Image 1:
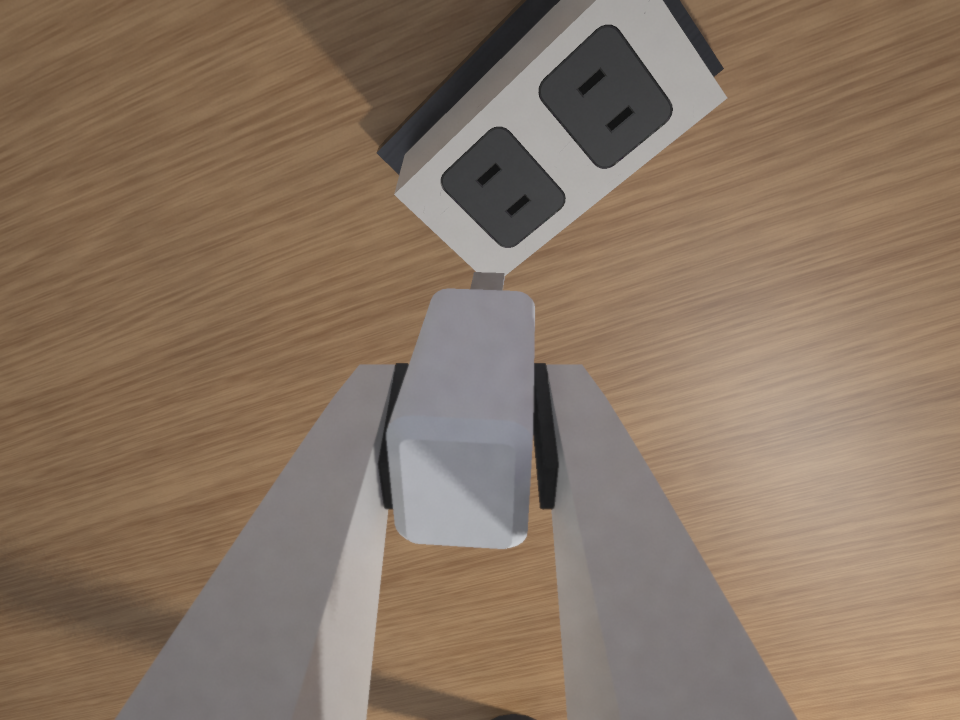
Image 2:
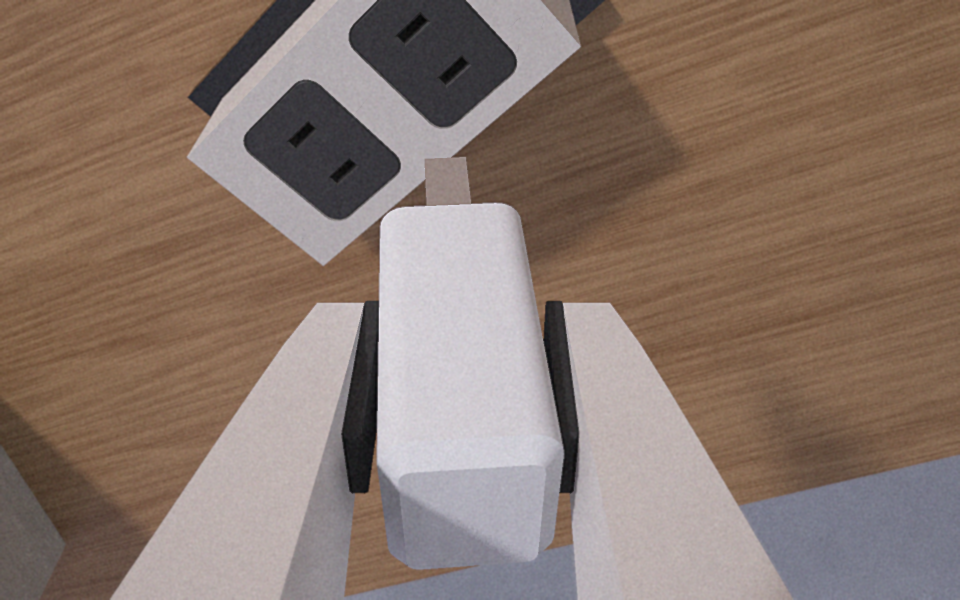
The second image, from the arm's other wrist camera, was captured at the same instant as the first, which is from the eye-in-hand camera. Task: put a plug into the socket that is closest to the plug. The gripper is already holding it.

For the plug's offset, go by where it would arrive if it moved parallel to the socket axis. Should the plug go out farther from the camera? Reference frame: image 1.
Yes
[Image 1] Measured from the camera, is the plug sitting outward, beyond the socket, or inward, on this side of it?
Inward
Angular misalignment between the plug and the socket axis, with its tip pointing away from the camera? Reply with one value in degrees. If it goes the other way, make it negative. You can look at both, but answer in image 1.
6
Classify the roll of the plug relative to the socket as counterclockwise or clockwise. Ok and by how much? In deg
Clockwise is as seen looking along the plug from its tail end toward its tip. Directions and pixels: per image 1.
43 deg clockwise
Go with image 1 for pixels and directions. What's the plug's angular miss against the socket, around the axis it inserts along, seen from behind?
43 degrees clockwise
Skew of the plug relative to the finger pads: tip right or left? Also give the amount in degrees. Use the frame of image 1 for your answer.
4 deg right
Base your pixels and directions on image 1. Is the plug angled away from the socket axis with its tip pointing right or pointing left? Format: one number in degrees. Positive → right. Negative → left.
4
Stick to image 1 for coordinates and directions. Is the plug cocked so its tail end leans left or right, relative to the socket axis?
Left
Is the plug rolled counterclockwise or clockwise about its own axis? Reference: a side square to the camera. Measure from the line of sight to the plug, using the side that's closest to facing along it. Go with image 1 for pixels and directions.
Counterclockwise
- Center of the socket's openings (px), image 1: (503, 191)
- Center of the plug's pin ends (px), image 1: (489, 302)
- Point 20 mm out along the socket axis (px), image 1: (505, 220)
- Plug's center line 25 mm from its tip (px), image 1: (479, 364)
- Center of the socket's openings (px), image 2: (433, 51)
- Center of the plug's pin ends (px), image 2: (446, 194)
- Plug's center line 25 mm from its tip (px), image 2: (454, 302)
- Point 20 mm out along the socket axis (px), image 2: (428, 88)
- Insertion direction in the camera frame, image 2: [0.00, -0.60, 0.80]
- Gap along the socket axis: 0.061 m
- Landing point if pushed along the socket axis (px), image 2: (456, 53)
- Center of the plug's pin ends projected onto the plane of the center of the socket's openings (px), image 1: (486, 189)
